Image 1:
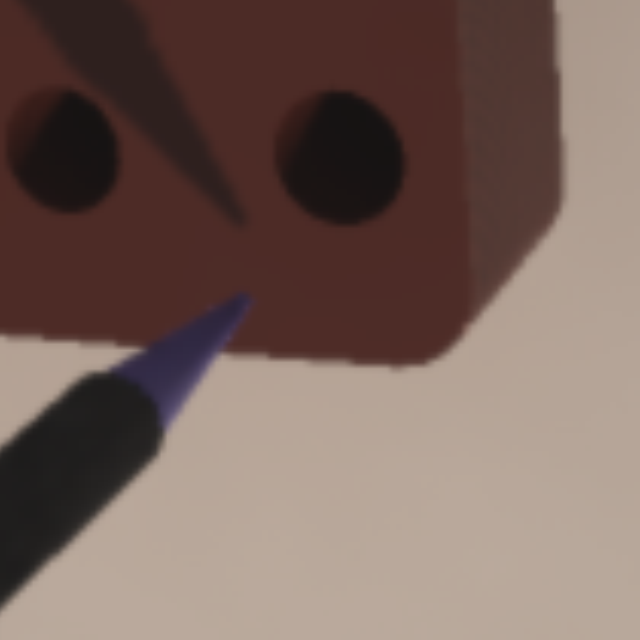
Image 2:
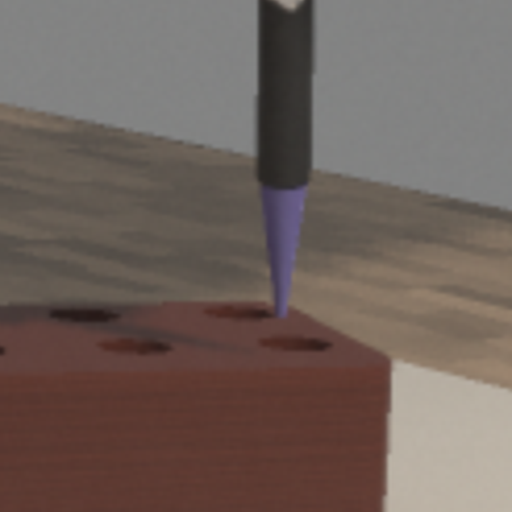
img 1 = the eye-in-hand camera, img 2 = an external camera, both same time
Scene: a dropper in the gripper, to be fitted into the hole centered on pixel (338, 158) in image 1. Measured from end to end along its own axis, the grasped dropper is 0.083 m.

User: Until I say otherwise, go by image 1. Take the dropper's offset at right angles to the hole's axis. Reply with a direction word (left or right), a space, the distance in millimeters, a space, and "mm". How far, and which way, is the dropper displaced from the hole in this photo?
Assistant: left 6.3 mm
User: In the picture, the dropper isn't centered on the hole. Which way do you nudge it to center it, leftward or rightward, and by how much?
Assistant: Rightward, 6.3 mm
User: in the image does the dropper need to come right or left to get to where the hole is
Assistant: right
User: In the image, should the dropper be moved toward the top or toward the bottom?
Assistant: Top
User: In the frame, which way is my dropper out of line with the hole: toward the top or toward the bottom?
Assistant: bottom
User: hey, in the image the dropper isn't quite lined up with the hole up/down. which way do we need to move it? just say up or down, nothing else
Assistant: up
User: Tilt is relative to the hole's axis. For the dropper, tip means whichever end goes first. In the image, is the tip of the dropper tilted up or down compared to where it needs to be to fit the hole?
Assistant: up
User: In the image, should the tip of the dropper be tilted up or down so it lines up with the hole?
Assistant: down
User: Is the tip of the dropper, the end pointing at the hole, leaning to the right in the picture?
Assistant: Yes
